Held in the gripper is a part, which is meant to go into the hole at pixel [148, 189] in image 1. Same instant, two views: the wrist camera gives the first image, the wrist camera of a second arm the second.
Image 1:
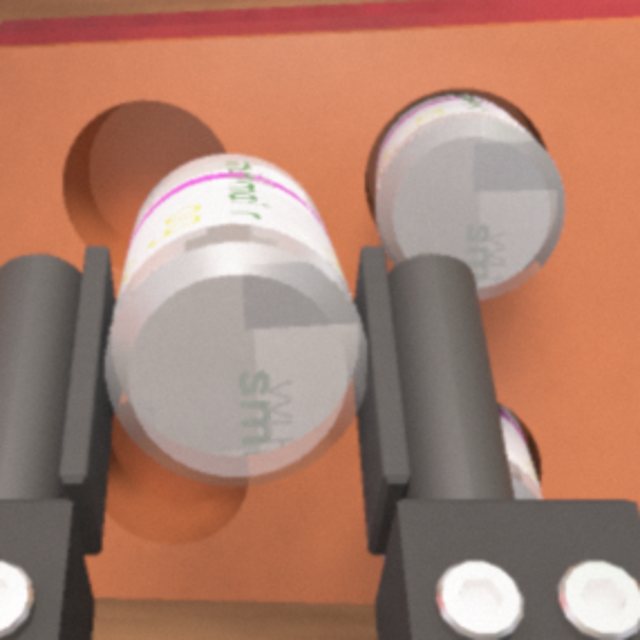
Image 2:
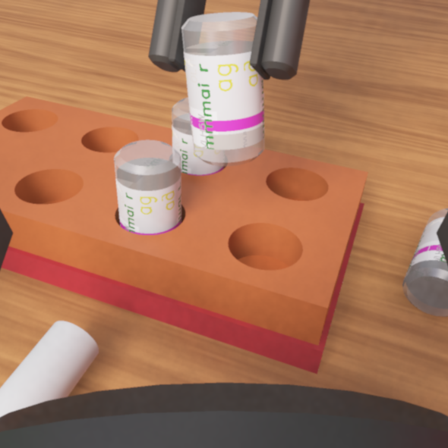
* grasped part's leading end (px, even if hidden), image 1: [228, 245]
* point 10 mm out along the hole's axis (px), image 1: [133, 201]
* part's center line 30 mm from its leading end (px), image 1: [234, 335]
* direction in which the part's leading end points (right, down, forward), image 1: [-0.02, -0.34, 0.94]
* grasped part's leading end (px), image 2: [229, 154]
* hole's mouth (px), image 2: [265, 245]
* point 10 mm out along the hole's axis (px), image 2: [268, 221]
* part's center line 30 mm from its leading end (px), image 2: [223, 55]
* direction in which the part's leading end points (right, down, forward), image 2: [0.06, 0.86, 0.50]
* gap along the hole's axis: 0.030 m
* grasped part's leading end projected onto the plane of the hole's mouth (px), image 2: [224, 230]
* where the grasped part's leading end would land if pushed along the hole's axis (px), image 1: [256, 201]
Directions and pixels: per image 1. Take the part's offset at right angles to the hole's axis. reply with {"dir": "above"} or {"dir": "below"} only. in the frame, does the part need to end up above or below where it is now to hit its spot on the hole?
{"dir": "above"}
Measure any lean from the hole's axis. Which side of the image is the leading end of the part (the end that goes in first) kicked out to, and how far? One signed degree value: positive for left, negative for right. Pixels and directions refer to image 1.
9°
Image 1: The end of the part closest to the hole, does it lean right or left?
It leans left.
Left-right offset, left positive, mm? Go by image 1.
-16 mm
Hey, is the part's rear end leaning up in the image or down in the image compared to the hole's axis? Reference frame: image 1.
down
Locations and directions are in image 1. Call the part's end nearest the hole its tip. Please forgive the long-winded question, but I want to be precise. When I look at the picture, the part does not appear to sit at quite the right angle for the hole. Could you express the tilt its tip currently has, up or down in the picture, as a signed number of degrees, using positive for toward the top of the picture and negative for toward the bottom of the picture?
+4°
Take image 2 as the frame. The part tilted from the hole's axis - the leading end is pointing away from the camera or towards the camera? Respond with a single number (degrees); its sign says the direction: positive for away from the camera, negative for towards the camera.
-6
